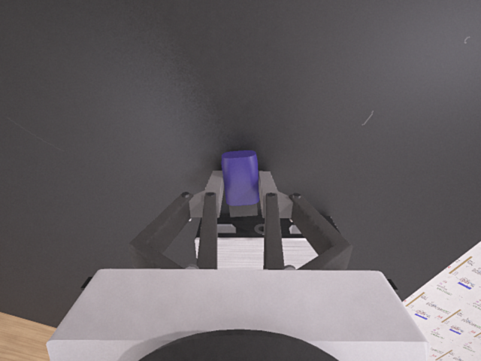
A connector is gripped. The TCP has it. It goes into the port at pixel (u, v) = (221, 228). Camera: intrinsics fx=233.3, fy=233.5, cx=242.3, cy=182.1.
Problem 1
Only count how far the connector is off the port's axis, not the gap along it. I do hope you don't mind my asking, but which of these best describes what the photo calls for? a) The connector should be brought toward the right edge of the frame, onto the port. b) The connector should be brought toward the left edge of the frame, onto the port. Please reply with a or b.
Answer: b
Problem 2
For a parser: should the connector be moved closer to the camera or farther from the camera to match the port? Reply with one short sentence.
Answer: It should be moved closer to the camera.
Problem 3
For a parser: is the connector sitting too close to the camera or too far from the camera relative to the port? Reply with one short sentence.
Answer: It is too far from the camera.
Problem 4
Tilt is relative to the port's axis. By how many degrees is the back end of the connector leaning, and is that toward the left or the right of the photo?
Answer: 5°, toward the left.
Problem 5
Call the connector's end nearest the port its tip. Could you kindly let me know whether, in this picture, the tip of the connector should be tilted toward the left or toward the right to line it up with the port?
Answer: The tip should be tilted toward the left.
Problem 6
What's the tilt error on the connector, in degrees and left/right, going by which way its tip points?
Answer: 5° right
